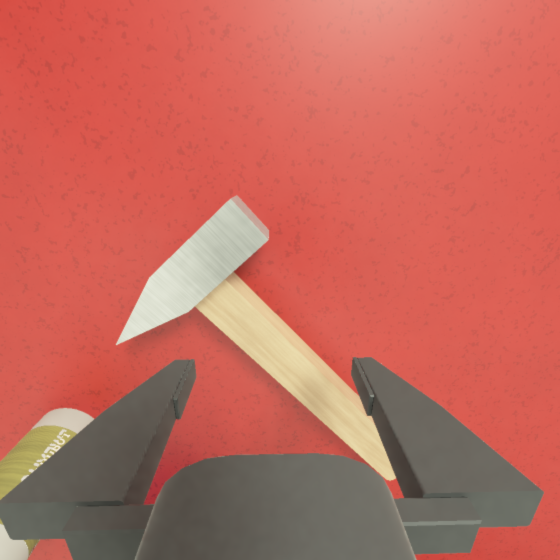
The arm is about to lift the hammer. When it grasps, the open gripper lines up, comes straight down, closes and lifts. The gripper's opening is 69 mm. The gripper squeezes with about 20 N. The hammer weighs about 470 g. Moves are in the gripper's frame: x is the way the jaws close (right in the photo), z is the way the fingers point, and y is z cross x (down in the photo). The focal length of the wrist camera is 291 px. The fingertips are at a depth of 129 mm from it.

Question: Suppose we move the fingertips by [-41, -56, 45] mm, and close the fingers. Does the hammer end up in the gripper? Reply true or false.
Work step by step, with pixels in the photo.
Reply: Open fingertips: [127, 224] and [260, 224]
Their height above the table: 12 mm
Way in: a finger hits the hammer at [259, 238].
Answer: false

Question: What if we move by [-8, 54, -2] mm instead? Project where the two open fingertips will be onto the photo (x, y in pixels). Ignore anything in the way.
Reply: [189, 461] and [327, 458]

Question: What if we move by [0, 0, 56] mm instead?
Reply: [218, 311] and [328, 310]
